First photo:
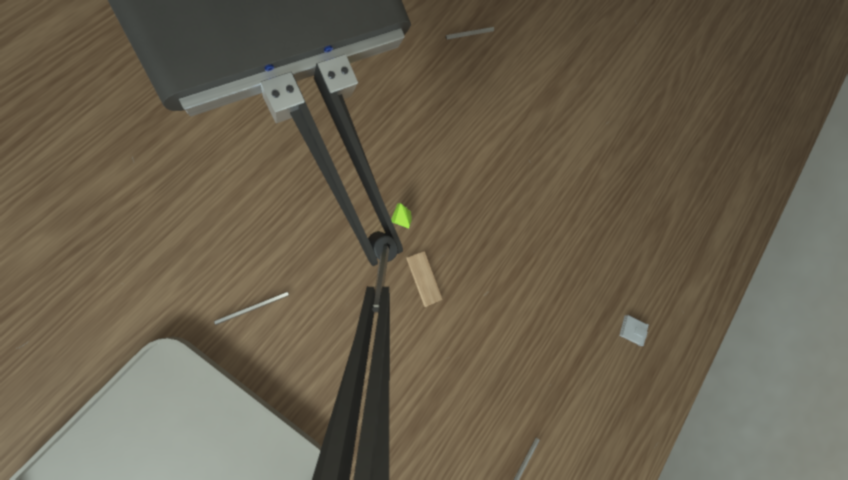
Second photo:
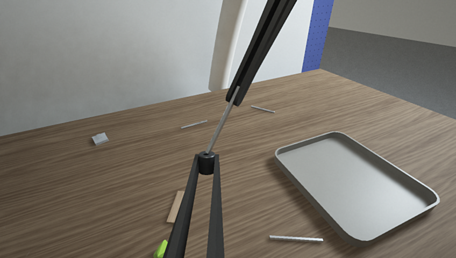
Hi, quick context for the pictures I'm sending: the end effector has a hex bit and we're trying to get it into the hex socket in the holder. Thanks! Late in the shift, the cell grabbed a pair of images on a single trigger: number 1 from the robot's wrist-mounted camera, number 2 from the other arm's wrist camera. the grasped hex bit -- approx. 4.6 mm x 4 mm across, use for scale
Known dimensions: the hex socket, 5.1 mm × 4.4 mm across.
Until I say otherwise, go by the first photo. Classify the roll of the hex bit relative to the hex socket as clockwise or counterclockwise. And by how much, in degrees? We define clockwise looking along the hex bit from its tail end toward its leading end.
Can't tell exactly from this view: somewhere between 37 degrees clockwise and 5 degrees clockwise. A closer look or another angle would help.

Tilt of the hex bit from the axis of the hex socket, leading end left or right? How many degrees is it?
Right, 22 degrees

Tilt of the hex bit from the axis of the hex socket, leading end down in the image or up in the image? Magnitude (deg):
Up, 12 degrees

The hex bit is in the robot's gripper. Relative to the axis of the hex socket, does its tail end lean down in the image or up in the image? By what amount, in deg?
Down, 12 degrees
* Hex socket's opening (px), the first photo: [386, 246]
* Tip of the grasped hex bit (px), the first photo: [385, 248]
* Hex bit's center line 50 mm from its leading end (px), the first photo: [378, 295]
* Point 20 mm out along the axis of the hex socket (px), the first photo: [398, 255]
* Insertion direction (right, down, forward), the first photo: [-0.39, -0.22, 0.89]
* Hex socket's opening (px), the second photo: [205, 154]
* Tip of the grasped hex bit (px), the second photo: [207, 152]
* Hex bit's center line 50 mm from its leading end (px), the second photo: [233, 99]
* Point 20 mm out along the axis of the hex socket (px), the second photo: [205, 131]
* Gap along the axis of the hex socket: 1 mm
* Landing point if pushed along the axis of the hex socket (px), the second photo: [207, 154]
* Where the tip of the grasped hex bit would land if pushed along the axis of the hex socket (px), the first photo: [384, 248]

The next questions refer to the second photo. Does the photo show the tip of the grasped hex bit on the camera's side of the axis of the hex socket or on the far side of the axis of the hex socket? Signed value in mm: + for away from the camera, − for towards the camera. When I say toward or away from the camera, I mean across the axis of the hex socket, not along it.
0
